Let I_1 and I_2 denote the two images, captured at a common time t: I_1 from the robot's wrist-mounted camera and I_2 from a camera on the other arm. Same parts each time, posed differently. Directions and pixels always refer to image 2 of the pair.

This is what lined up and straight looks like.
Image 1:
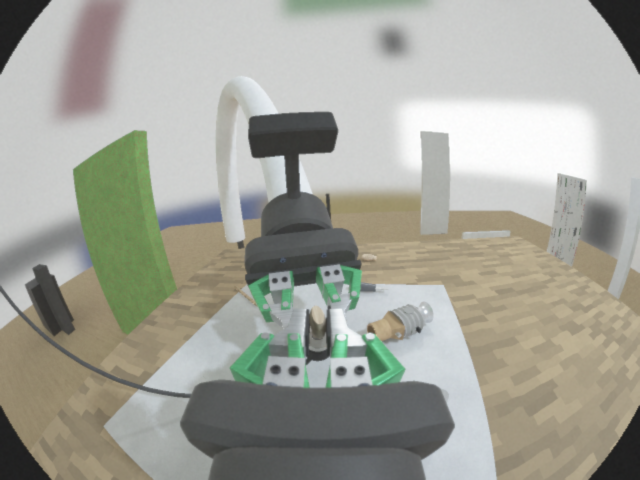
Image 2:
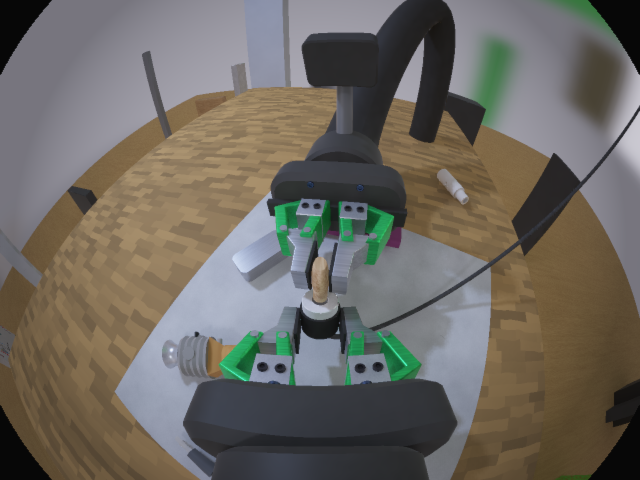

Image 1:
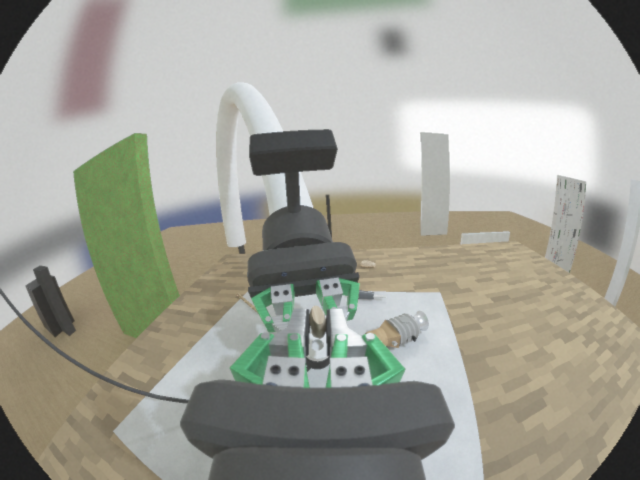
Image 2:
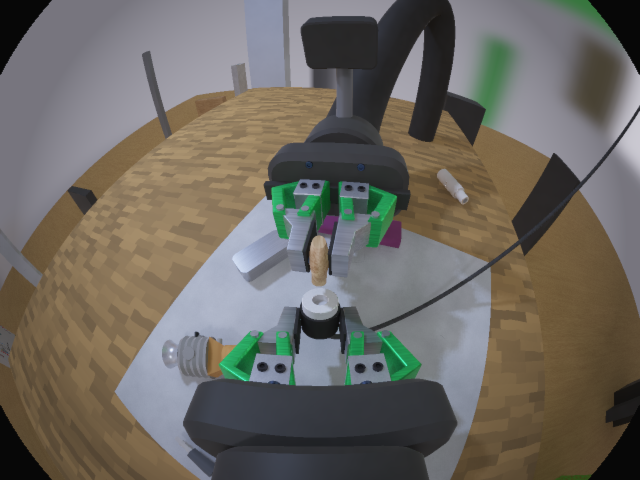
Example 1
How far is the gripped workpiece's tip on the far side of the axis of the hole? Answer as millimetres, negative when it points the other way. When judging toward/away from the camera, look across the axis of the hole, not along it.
-2.4
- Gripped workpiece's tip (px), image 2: (319, 282)
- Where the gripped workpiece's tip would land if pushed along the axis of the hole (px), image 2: (319, 302)
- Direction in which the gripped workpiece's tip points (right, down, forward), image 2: [0.00, 0.88, 0.47]
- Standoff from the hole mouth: 15.5 mm

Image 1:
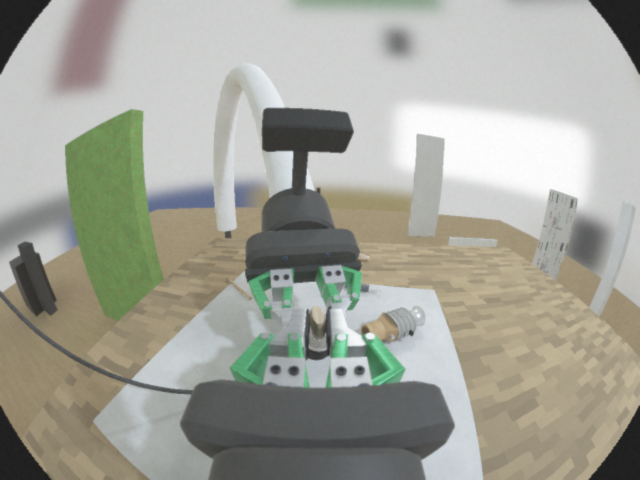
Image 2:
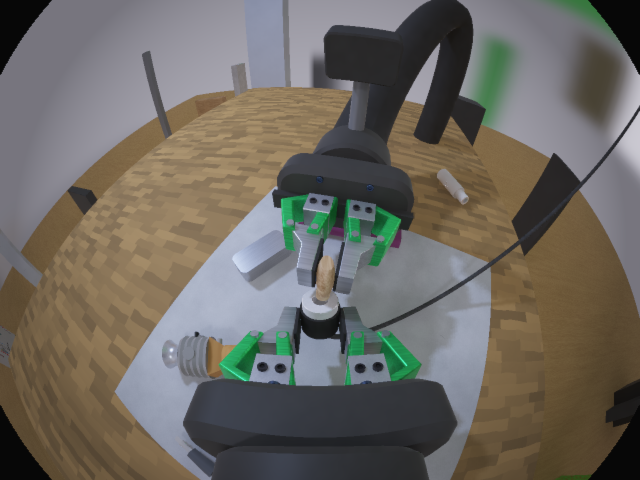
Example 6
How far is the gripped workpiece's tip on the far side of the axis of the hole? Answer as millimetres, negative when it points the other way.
0.2
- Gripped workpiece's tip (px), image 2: (322, 296)
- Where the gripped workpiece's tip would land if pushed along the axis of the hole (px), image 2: (322, 299)
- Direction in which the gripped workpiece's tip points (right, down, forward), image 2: [-0.09, 0.85, 0.51]
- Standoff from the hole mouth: 2.4 mm

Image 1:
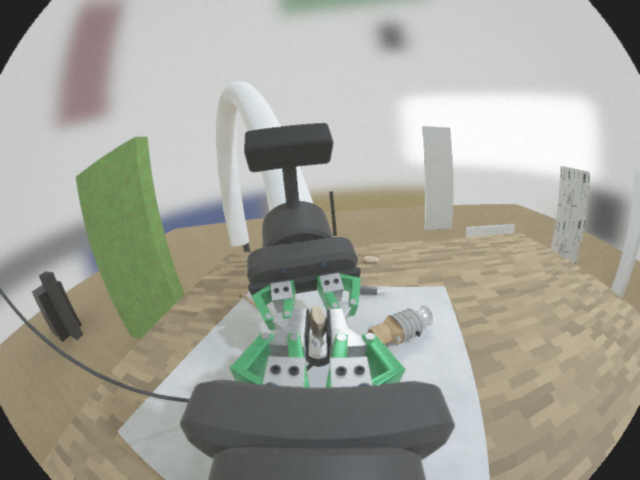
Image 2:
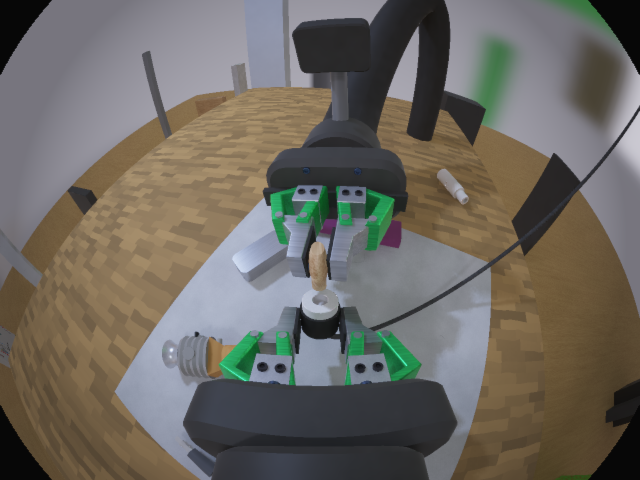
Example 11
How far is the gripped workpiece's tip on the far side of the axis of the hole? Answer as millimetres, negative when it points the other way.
-1.6
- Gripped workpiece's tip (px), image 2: (319, 286)
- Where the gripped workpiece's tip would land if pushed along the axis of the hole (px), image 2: (319, 301)
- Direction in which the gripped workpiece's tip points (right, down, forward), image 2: [0.03, 0.88, 0.48]
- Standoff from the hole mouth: 11.5 mm

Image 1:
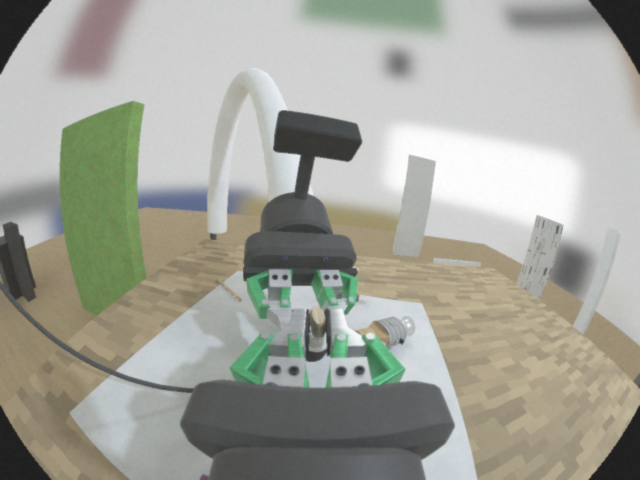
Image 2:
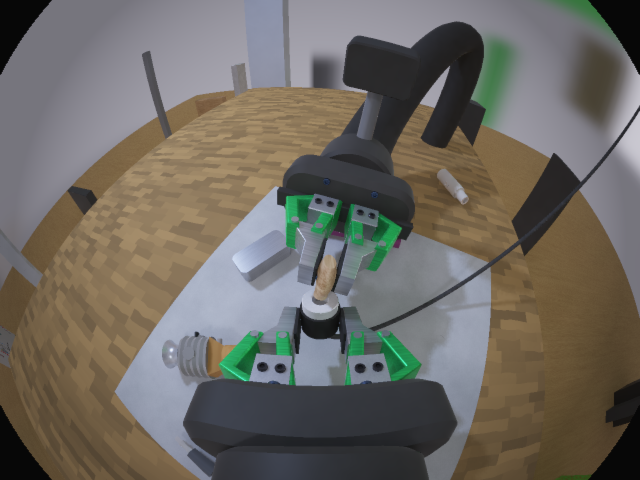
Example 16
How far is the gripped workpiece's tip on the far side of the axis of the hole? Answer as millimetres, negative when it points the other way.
0.4
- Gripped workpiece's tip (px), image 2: (320, 295)
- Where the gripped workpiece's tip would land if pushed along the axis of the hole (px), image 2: (320, 299)
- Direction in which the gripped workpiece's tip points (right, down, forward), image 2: [-0.21, 0.86, 0.47]
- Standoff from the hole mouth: 2.7 mm

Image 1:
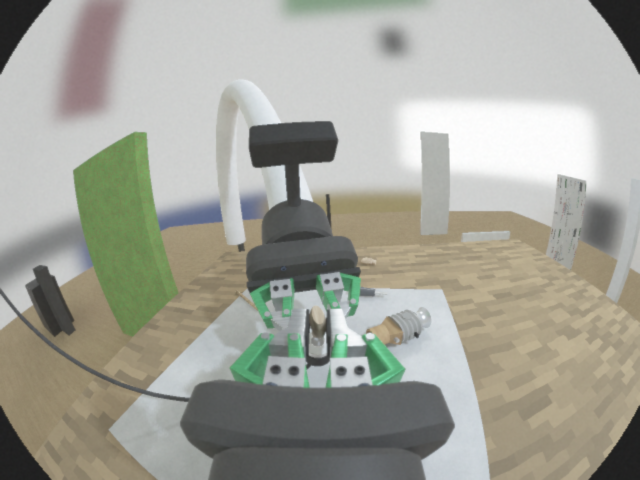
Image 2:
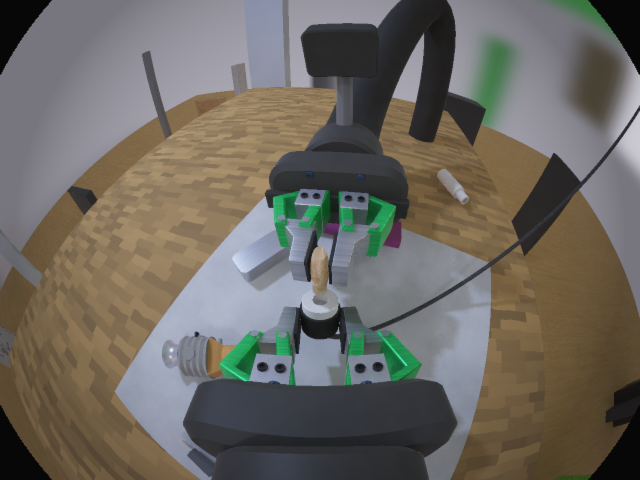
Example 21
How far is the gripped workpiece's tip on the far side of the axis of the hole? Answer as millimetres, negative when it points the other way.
-2.0
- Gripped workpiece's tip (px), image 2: (319, 290)
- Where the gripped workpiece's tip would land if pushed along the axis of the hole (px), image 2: (319, 301)
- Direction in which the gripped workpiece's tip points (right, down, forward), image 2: [0.00, 0.88, 0.47]
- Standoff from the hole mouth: 8.7 mm
